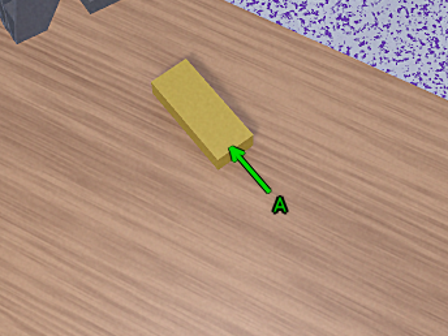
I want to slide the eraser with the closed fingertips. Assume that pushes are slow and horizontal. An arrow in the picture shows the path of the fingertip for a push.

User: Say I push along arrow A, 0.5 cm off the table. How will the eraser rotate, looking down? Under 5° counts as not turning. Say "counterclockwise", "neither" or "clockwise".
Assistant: neither
